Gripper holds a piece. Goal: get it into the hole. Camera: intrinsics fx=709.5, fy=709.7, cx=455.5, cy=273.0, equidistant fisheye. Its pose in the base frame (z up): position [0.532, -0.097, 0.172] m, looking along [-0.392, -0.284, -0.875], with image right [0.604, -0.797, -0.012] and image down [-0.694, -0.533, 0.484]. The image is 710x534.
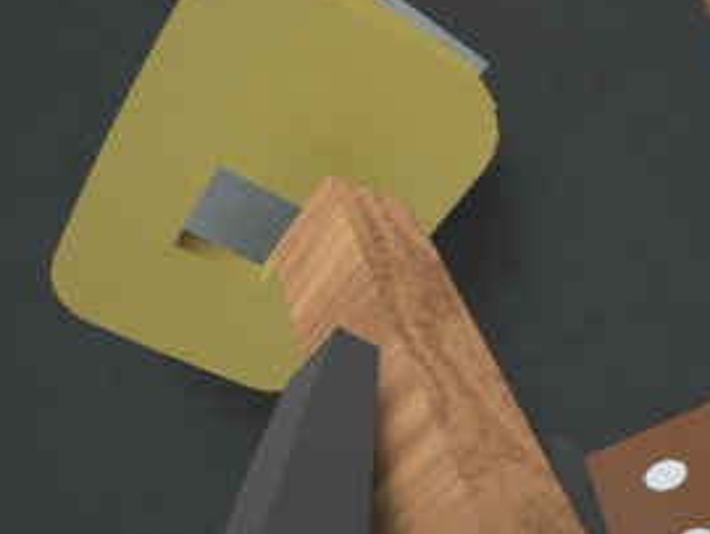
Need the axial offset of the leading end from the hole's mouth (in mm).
14.7
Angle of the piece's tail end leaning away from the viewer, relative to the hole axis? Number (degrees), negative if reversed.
9
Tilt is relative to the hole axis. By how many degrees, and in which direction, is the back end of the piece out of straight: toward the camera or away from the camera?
9°, away from the camera
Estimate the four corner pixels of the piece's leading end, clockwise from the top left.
[328, 173], [412, 205], [355, 275], [272, 252]
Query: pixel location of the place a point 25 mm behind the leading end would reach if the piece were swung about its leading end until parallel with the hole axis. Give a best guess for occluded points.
[351, 315]
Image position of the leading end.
[342, 228]
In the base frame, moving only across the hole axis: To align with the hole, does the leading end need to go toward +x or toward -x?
-x
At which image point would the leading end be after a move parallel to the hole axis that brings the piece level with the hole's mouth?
[338, 188]
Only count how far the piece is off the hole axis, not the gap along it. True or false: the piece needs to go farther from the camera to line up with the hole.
True
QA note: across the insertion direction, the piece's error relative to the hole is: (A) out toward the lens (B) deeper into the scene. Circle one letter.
A
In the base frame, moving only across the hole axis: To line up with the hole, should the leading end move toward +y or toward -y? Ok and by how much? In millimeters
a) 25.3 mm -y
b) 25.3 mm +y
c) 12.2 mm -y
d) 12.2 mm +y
d
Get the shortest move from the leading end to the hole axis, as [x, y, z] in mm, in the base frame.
[-18.6, 12.2, 3.1]
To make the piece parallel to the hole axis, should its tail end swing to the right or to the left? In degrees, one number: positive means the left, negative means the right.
13
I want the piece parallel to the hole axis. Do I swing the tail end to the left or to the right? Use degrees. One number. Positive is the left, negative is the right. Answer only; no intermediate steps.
13
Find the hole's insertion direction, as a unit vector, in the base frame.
[0.00, 0.25, -0.97]
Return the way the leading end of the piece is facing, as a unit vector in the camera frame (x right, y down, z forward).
[-0.38, -0.70, 0.61]
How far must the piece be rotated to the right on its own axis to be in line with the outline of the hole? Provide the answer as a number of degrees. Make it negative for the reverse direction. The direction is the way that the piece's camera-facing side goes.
0
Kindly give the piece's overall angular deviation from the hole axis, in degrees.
16
